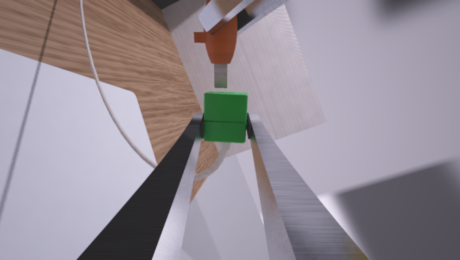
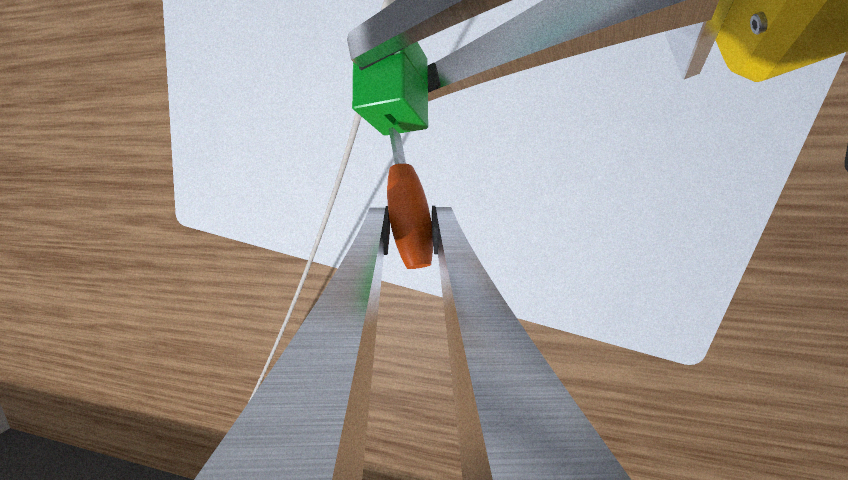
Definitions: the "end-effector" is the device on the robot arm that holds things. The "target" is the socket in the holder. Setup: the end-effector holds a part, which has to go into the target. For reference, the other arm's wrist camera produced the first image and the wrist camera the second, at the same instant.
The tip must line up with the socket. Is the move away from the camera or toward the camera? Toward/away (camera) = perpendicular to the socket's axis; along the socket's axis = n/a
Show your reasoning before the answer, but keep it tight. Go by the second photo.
The second photo: tip at [394, 131], socket at [392, 119]
The first photo: tip at [220, 87], socket at [227, 92]
Let g be the gap along the axis, d the offset away from the second photo's camera, and s the offset to the right in the second photo
s ≈ 0.7 mm
In the second photo it looks 3.5 mm out along the axis: 0.91 g + 0.42 d = 3.5
In the first photo it looks -3.1 mm across the axis (right is positive): -0.88 d - 0.47 s = -3.1
Solving: g = 2.4 mm, d = 3.1 mm
=> Toward

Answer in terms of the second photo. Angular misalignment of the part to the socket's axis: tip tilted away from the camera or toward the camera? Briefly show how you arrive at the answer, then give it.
Tip at [394, 131]
30 mm back along its center line: [412, 227]
If it were straight, that would be at [394, 230]
The difference has a component of 1.0 px toward the camera
At about 0.57 px/mm, that's 1.0 / 0.57 = 1.8 mm
Its tail end leans asin(1.8 / 30) = 3° that way, so its tip points away from the camera
=> Away

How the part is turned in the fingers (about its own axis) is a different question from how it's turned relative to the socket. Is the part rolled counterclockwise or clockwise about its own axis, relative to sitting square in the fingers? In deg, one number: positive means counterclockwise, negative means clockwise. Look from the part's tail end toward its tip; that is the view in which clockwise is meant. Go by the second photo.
+21

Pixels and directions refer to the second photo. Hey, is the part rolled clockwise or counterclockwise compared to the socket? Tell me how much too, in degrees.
1 degree clockwise

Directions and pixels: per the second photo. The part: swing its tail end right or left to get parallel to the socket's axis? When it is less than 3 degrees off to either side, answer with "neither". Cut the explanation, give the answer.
Left

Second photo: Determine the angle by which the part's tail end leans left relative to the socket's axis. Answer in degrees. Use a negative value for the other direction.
-9
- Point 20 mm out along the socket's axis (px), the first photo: [228, 51]
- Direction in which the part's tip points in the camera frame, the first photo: [-0.01, 0.92, 0.40]
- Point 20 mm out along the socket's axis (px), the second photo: [392, 185]
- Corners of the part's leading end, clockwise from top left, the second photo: [388, 128], [392, 126], [400, 134], [396, 136]
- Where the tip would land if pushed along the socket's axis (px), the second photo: [394, 124]
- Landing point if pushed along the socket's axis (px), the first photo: [220, 92]

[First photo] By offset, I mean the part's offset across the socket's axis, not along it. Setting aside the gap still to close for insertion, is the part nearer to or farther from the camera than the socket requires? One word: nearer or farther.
farther

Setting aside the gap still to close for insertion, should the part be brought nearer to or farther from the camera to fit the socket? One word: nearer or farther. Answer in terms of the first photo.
nearer
